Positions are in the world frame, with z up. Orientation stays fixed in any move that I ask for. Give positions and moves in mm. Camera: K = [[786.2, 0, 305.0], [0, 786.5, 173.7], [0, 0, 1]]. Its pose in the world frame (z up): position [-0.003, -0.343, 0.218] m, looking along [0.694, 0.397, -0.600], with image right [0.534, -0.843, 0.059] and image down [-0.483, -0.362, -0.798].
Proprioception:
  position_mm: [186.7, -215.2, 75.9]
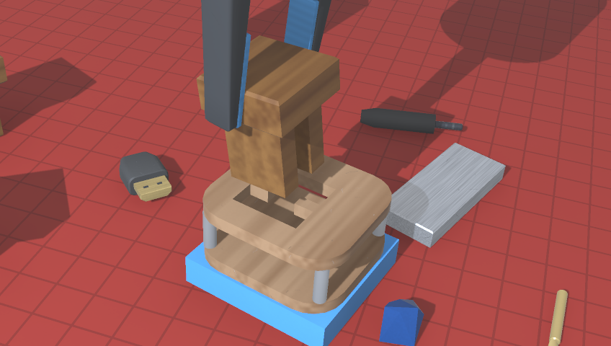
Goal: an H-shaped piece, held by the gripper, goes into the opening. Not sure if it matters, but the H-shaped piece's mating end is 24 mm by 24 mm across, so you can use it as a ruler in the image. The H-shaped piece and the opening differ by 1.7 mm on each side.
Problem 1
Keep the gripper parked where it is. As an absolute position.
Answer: [186.7, -215.2, 75.9]
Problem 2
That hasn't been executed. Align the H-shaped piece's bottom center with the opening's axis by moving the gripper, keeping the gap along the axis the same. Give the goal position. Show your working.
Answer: Now at [186.7, -215.2, 75.9]
Move by [0.0, -3.3, 0.0]
x: 186.7 + 0.0 = 186.7
y: -215.2 - 3.3 = -218.5
z: 75.9 + 0.0 = 75.9
Final answer: [186.7, -218.5, 75.9]
